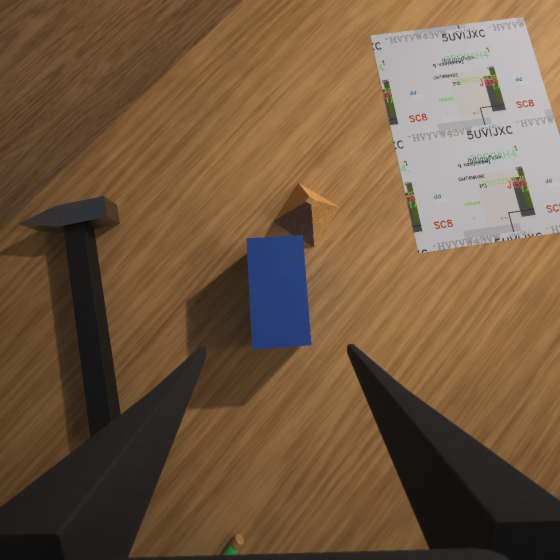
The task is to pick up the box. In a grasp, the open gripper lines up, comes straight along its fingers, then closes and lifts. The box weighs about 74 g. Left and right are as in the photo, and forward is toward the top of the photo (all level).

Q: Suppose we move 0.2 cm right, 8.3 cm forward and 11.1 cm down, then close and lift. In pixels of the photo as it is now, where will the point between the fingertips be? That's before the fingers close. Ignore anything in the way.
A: (279, 253)

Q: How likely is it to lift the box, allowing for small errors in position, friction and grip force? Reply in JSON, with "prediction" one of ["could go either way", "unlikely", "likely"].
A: {"prediction": "likely"}

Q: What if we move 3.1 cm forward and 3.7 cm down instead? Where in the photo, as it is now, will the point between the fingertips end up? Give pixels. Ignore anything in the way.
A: (277, 299)

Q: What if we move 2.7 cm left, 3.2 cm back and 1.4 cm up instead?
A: (225, 416)
